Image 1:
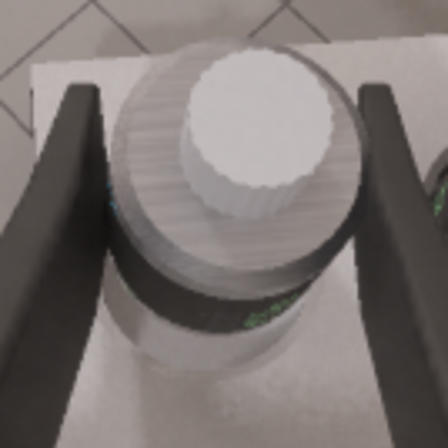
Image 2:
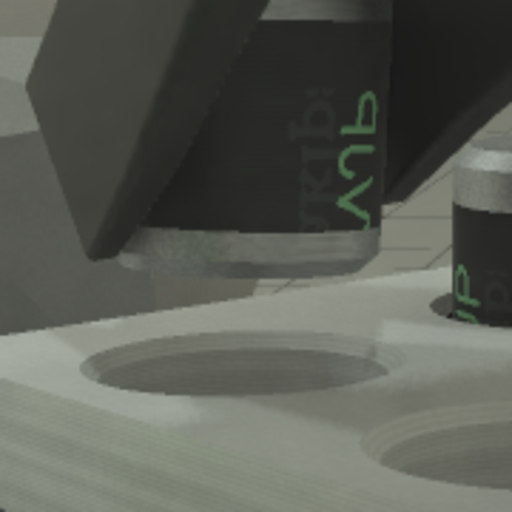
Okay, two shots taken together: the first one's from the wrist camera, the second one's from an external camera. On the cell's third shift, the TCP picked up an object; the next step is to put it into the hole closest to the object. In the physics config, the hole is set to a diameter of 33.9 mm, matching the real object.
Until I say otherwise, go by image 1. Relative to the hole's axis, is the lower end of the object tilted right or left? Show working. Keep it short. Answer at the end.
Lower end at [213, 230]
30 mm back along its center line: [240, 165]
If it were straight, that would be at [220, 168]
The difference has a component of 20.5 px right
At about 8.25 px/mm, that's 20.5 / 8.25 = 2.5 mm
Its top leans asin(2.5 / 30) = 5° that way, so its lower end points left
Final answer: left
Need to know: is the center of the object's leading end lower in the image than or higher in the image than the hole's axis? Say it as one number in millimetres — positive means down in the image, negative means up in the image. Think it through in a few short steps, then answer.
Lower end at [213, 230], hole at [205, 257]
Gap along the axis ≈ 10.9 mm
Pushed straight in, it lands at [212, 247]
Its miss has a component of 10.4 px up in the image
Scale that way ≈ 6.34 px/mm
Offset = 10.4 / 6.34 = 1.6 mm
Final answer: -1.6
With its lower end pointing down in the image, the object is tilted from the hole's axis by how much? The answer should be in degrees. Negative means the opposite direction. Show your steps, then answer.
Lower end at [213, 230]
30 mm back along its center line: [240, 165]
If it were straight, that would be at [220, 168]
The difference has a component of 3.4 px up in the image
At about 7.93 px/mm, that's 3.4 / 7.93 = 0.4 mm
Its top leans asin(0.4 / 30) = 1° that way, so its lower end points down in the image
Final answer: 1
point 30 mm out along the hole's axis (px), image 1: [210, 205]
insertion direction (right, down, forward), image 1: [-0.07, 0.33, 0.94]
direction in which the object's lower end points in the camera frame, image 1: [-0.15, 0.34, 0.93]
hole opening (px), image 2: [241, 361]
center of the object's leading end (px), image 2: [239, 265]
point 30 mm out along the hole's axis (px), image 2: [235, 99]
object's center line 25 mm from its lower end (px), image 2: [248, 43]
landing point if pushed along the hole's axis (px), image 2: [241, 358]
